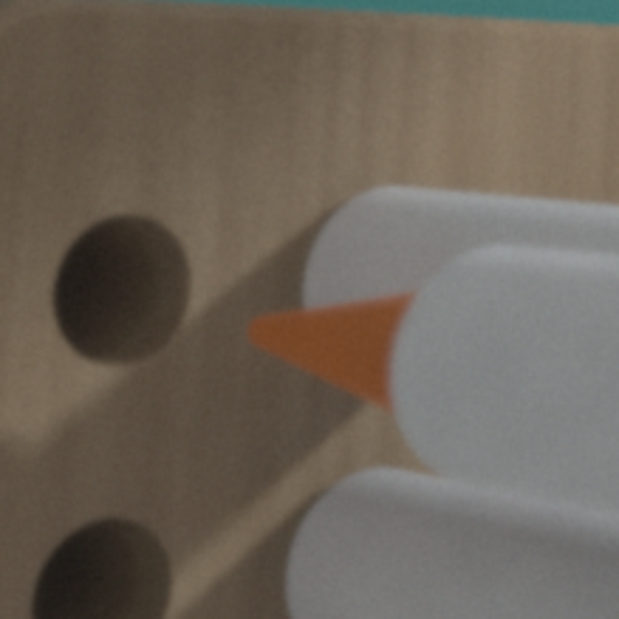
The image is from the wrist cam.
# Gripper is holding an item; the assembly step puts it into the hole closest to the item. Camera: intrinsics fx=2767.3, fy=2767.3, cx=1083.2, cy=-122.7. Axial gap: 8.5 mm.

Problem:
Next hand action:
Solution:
Swing the item's rear end 4 deg farther from the camera, pivoting on its leading end. Move the item 1 mm up in the image and 3 mm closer to the camera. Then push it straight in.
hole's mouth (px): (123, 290)
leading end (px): (261, 331)
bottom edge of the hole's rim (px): (107, 366)
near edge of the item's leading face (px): (248, 329)
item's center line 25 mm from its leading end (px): (541, 372)
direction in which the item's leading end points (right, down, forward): [-0.72, 0.04, 0.69]
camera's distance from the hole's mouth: 15.8 cm
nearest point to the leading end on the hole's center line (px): (211, 302)
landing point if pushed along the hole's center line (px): (172, 317)
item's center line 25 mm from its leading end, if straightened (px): (567, 377)
